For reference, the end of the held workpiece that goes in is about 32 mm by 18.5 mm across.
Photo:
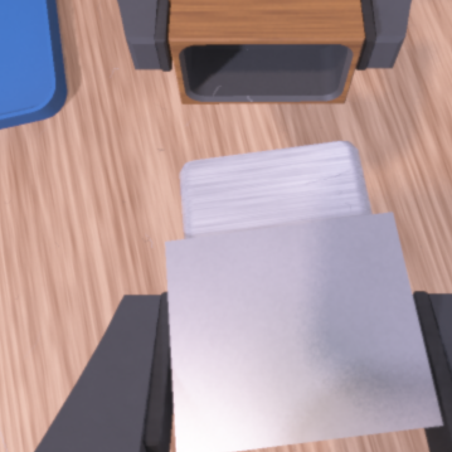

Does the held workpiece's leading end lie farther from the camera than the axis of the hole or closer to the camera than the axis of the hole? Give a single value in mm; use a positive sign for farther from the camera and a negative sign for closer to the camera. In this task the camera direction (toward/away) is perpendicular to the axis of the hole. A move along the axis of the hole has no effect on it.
-3.7

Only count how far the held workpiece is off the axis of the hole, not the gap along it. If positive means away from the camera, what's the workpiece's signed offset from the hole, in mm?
-3.7 mm

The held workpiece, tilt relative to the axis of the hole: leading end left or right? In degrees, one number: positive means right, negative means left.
-6

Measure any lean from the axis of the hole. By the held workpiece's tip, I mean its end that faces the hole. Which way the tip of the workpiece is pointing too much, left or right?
It points too much to the left.

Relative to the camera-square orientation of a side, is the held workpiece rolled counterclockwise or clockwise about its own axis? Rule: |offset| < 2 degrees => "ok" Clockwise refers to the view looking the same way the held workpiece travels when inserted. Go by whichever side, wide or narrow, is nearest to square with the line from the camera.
ok

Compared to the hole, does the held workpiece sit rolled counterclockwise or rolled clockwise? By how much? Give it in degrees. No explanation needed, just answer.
Counterclockwise, 4 degrees

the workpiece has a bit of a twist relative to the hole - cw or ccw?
ccw

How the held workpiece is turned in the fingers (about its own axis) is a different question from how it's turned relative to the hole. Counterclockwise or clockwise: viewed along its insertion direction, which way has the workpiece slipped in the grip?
It has slipped counterclockwise in the grip.

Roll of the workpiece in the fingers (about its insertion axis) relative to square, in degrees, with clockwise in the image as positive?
-4°

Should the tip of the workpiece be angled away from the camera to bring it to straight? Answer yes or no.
yes

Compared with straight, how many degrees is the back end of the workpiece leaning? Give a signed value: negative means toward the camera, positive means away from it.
+3°

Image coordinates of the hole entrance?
[264, 75]

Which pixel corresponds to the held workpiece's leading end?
[268, 168]

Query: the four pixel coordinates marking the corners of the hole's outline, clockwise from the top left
[181, 47], [350, 46], [336, 99], [190, 99]

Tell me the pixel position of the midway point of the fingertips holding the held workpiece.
[292, 309]

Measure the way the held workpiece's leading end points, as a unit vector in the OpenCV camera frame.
[-0.11, -0.90, 0.42]

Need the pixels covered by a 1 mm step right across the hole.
4.7

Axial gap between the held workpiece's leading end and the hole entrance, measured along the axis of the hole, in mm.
23.5 mm

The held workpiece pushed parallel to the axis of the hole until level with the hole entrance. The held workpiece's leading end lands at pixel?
[266, 65]

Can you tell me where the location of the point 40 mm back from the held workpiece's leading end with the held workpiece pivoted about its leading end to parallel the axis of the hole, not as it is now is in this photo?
[274, 403]
